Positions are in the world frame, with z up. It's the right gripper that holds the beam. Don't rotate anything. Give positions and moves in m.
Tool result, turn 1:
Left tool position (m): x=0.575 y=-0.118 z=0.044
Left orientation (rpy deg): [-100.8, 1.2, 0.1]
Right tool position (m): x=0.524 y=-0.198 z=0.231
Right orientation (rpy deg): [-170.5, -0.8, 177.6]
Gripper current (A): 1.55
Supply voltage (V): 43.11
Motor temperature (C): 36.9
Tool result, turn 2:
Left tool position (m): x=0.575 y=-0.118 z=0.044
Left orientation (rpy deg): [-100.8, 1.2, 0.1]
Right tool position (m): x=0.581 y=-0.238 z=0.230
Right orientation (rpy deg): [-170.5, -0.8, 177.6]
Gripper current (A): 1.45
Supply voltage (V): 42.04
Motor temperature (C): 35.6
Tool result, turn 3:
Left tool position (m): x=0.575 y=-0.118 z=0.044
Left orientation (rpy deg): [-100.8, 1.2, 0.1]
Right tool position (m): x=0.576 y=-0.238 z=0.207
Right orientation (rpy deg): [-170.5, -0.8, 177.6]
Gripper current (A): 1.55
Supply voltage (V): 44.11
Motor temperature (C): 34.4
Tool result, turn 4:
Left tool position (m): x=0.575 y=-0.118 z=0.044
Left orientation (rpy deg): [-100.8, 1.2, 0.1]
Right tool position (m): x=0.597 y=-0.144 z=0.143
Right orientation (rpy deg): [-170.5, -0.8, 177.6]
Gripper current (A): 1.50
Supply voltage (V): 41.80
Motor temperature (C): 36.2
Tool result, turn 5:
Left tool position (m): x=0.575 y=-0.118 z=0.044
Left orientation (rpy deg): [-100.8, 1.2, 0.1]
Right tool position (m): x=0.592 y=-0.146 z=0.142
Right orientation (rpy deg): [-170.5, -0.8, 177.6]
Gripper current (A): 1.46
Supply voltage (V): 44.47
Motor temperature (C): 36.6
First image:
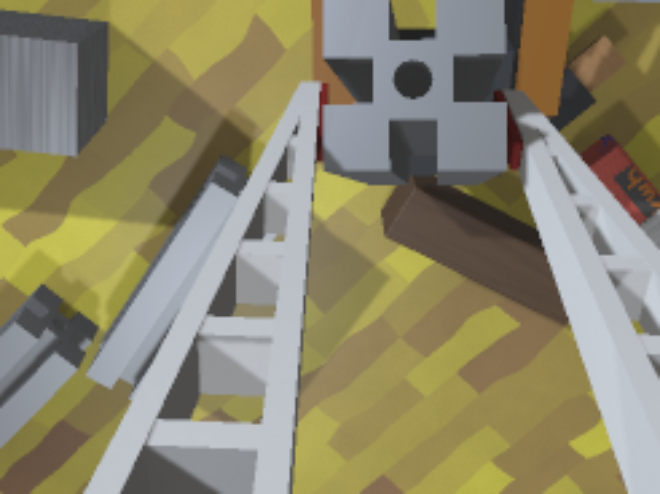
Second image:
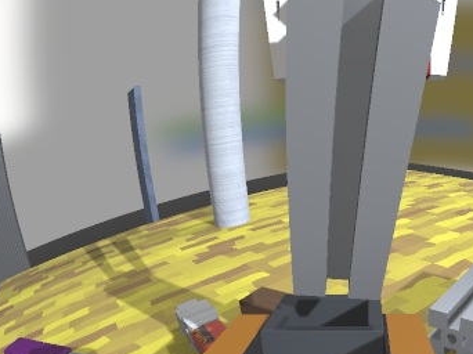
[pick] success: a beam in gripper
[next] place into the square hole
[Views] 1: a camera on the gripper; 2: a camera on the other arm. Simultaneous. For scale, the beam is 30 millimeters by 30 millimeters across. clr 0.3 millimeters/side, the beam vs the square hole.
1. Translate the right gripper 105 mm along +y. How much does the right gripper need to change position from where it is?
x=0.000 y=0.105 z=0.000

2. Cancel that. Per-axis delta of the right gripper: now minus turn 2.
x=0.011 y=0.092 z=-0.088
